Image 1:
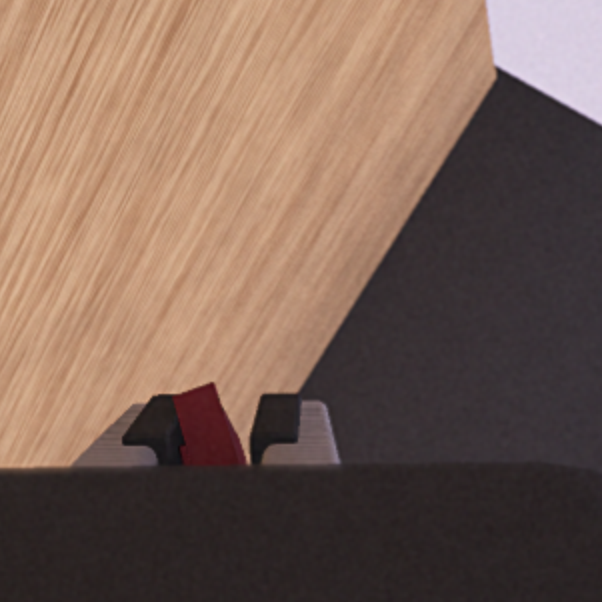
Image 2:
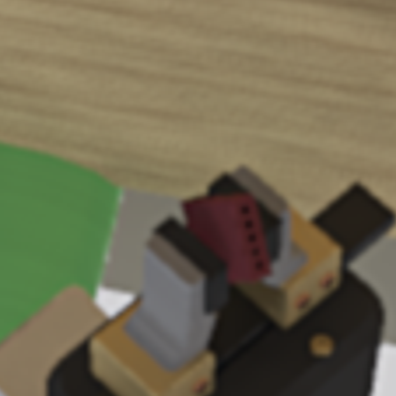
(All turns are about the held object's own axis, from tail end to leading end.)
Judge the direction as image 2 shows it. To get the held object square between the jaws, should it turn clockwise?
No
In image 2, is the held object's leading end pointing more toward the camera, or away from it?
Toward
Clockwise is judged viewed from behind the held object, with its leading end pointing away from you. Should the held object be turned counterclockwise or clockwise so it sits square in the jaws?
Clockwise
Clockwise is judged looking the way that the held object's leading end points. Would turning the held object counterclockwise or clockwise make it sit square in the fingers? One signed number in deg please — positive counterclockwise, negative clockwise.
-20
